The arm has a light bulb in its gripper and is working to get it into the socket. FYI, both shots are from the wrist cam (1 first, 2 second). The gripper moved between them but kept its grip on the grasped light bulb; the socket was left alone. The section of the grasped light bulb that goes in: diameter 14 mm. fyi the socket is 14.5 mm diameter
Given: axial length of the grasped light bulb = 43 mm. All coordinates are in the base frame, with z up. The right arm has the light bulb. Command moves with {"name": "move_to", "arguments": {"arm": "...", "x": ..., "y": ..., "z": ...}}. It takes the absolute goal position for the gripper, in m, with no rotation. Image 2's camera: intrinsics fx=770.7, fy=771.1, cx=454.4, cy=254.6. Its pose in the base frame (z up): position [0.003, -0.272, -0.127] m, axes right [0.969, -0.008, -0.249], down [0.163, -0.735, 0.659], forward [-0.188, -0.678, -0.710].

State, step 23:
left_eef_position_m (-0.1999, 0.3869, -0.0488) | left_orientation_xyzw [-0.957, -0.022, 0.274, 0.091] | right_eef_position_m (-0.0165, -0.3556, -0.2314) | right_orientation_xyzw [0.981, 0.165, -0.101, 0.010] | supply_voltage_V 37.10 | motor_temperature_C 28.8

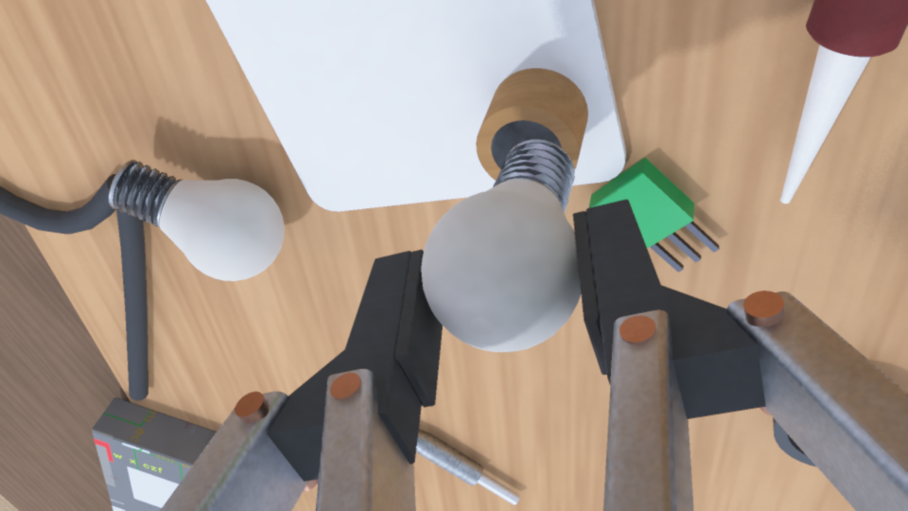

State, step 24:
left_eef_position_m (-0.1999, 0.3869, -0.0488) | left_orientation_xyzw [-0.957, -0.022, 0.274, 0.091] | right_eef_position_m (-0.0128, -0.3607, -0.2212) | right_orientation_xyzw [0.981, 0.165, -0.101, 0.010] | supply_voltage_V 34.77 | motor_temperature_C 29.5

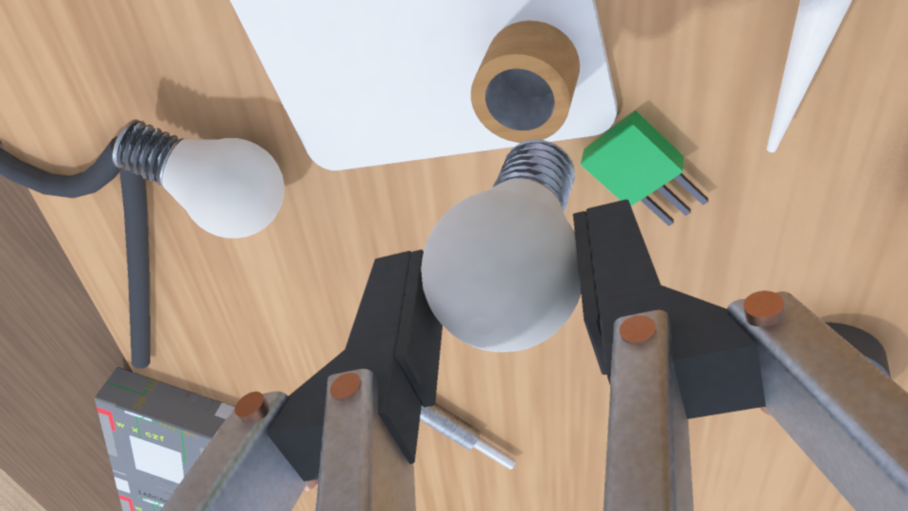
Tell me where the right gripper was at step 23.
(-0.0165, -0.3556, -0.2314)
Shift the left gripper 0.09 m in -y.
{"name": "move_to", "arguments": {"arm": "left", "x": -0.1999, "y": 0.2969, "z": -0.0488}}
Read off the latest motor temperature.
29.5 C
